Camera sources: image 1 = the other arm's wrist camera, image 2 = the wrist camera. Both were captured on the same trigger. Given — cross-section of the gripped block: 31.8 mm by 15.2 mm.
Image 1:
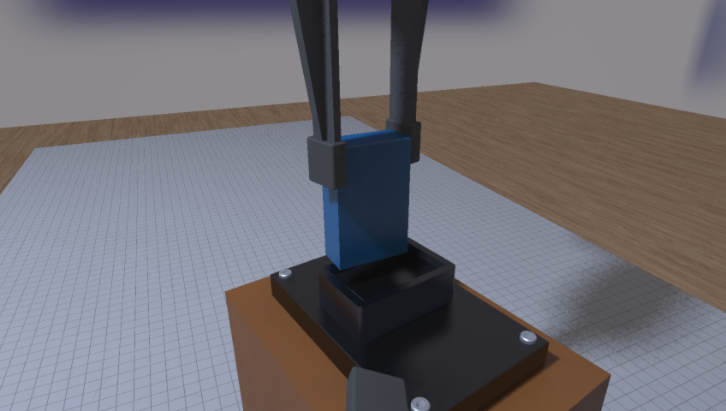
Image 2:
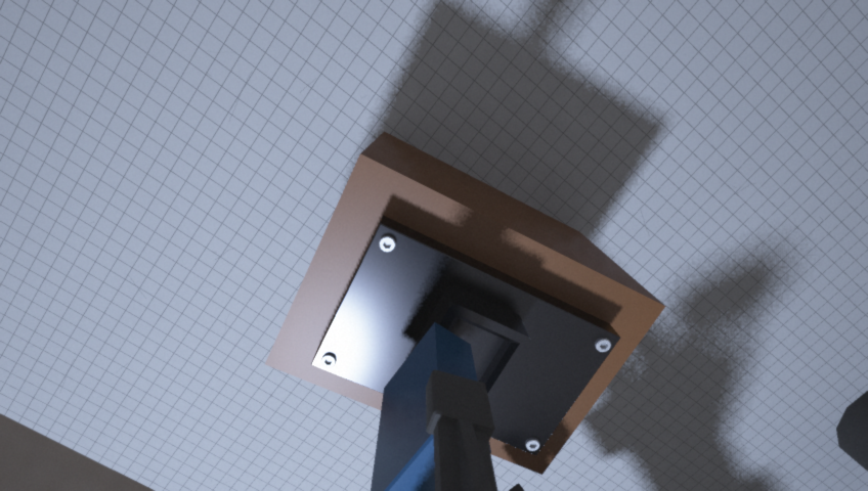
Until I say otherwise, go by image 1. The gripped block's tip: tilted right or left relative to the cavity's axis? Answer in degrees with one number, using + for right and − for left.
0.0
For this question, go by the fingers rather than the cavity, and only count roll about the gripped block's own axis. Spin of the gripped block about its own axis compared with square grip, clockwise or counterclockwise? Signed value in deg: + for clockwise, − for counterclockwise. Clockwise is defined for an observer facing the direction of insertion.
+16.3
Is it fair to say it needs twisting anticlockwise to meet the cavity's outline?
Yes
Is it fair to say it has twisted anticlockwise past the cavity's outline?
No
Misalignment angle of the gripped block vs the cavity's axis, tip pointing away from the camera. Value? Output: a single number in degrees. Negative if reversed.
0.0
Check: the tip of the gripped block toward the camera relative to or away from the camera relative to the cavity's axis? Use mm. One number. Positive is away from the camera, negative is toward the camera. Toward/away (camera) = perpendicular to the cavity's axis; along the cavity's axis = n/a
+10
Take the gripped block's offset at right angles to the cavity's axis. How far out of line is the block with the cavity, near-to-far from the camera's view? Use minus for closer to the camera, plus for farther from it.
+10 mm
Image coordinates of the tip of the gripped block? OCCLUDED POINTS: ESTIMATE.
(366, 254)
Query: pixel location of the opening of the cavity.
(387, 267)
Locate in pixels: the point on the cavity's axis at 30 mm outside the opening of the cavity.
(388, 200)
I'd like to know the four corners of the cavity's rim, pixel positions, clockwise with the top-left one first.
(333, 271), (405, 244), (439, 264), (364, 296)
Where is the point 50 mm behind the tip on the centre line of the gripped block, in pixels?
(365, 141)
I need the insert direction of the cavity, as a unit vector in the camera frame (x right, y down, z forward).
[0.00, 0.92, 0.40]
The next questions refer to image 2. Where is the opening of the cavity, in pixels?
(460, 375)
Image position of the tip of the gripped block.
(426, 365)
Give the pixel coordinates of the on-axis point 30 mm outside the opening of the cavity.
(468, 435)
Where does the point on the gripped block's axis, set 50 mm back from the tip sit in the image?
(428, 479)
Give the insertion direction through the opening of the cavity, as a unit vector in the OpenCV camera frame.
[-0.03, -0.32, 0.95]
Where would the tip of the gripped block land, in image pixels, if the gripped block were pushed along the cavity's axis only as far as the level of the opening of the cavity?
(426, 364)
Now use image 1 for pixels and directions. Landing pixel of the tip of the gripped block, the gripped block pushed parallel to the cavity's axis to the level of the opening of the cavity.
(366, 255)
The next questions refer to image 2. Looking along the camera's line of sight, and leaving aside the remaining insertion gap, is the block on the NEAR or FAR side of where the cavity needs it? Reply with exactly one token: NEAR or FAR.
NEAR
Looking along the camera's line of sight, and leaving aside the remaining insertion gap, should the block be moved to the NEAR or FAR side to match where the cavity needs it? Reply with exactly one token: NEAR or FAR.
FAR
